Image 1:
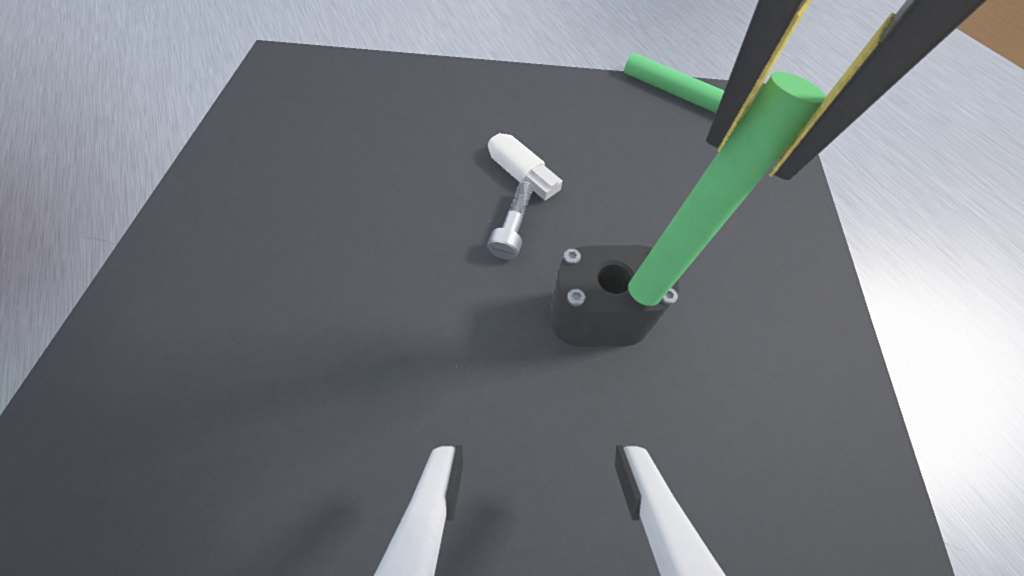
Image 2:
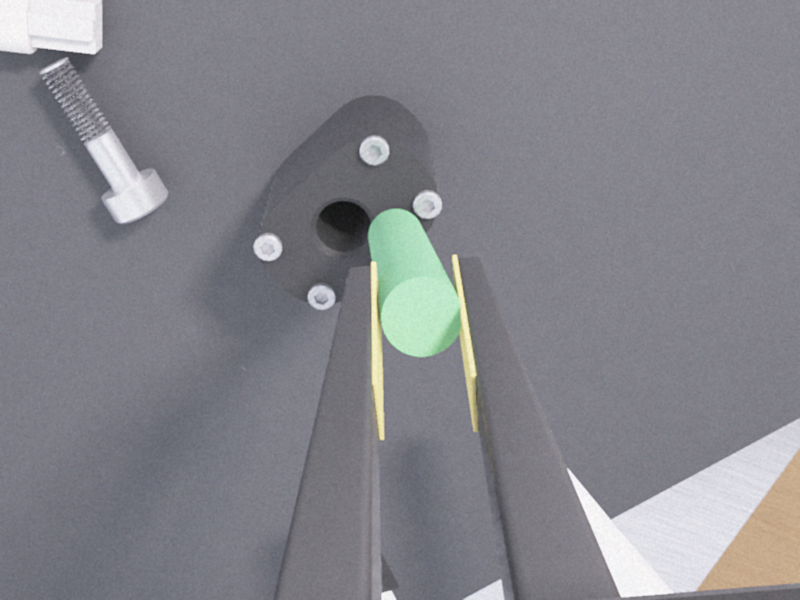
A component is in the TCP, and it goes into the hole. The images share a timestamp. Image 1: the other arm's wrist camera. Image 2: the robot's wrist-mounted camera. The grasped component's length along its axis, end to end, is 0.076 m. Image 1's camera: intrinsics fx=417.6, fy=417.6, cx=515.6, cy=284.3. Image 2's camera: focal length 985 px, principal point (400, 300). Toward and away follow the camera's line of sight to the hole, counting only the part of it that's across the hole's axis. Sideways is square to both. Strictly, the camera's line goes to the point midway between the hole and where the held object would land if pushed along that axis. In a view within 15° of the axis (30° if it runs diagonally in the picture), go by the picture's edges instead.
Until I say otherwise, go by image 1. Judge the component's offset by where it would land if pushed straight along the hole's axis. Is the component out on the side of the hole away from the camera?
No

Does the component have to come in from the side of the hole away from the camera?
No

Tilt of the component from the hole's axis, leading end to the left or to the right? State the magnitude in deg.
Left, 4°

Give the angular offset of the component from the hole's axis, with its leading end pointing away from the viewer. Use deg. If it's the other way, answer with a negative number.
-13

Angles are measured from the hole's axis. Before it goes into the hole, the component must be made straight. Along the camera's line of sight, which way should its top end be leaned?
Toward the camera

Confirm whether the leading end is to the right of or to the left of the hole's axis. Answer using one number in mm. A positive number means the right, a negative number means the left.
11.7
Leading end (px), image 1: (644, 291)
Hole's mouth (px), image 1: (615, 277)
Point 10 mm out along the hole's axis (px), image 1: (621, 263)
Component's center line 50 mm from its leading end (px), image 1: (727, 181)
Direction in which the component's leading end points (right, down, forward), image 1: [-0.20, 0.59, 0.78]
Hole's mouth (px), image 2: (343, 228)
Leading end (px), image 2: (395, 236)
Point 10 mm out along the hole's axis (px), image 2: (342, 246)
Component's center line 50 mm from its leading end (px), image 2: (410, 281)
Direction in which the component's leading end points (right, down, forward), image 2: [-0.06, -0.22, 0.97]
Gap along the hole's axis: 4.2 mm
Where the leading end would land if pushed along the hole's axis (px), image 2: (395, 229)
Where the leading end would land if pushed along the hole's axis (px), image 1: (641, 296)

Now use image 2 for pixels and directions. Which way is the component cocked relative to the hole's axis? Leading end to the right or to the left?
Left

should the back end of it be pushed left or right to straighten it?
left
